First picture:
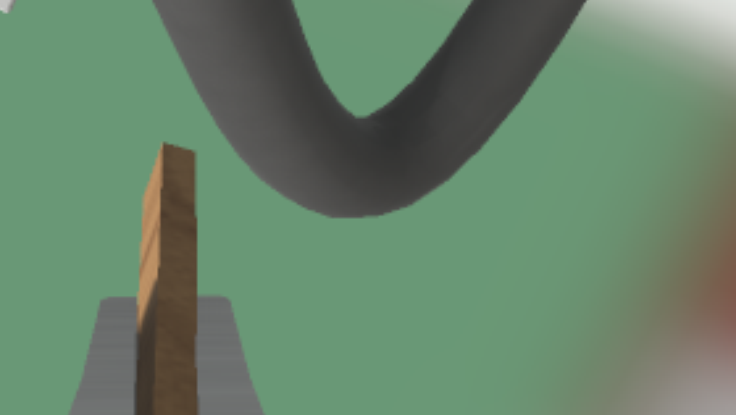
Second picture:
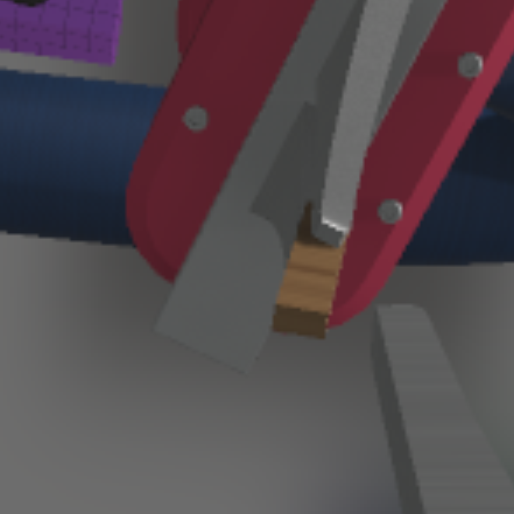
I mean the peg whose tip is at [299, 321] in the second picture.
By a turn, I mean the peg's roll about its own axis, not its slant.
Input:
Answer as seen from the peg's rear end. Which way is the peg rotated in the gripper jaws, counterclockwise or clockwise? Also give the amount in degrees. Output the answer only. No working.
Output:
17 deg clockwise
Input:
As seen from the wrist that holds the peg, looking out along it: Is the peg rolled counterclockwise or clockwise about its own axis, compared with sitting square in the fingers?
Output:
Clockwise
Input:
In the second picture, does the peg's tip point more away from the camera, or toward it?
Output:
Toward
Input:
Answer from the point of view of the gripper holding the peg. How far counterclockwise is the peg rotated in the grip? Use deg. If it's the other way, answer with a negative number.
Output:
-17
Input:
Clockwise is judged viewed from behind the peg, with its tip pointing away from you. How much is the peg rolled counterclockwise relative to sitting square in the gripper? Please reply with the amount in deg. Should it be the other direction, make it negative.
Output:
-17
